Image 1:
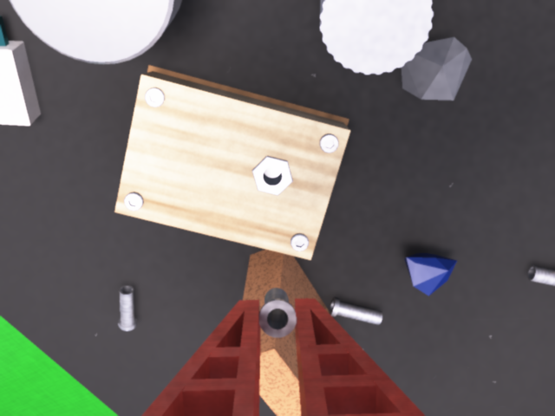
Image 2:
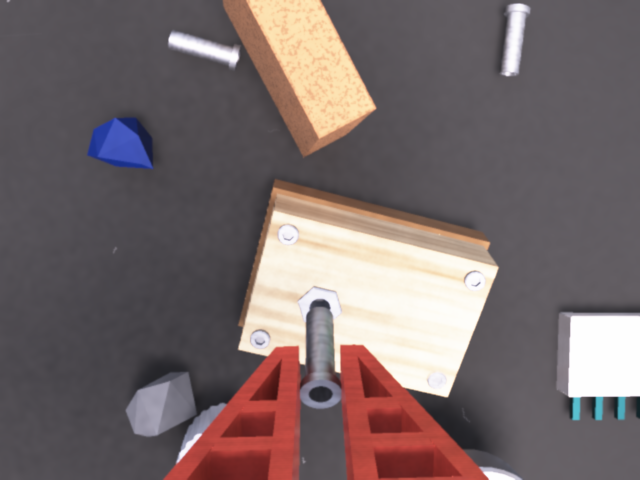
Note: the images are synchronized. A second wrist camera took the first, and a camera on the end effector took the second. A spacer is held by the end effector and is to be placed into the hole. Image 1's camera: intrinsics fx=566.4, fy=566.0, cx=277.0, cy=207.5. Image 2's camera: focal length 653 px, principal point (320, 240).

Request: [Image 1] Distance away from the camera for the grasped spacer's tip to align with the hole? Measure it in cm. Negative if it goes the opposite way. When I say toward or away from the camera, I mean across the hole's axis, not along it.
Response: -2.07

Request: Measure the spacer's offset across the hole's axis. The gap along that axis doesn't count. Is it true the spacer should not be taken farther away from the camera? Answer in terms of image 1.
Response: Yes

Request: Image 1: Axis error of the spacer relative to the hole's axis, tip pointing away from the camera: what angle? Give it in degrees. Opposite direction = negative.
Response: 15

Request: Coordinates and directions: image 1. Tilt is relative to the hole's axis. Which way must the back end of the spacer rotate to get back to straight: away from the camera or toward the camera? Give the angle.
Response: Away from the camera, 15°

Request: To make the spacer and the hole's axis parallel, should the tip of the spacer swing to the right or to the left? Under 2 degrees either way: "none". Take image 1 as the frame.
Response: none
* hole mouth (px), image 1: (272, 176)
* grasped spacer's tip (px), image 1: (276, 299)
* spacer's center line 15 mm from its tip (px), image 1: (277, 312)
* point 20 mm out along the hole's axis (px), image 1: (273, 193)
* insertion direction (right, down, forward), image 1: [-0.01, -0.30, 0.96]
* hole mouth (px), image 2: (319, 308)
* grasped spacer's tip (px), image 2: (319, 317)
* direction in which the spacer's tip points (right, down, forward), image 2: [-0.01, -0.58, 0.81]
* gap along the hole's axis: 4.60 cm
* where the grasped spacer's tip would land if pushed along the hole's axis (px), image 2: (317, 242)
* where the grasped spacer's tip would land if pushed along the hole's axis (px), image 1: (274, 237)

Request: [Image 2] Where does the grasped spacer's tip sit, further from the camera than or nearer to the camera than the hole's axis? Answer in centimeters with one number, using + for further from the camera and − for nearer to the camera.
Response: -2.07

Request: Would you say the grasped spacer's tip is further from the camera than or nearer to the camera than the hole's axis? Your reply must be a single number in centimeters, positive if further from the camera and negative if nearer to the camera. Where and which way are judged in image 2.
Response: -2.07
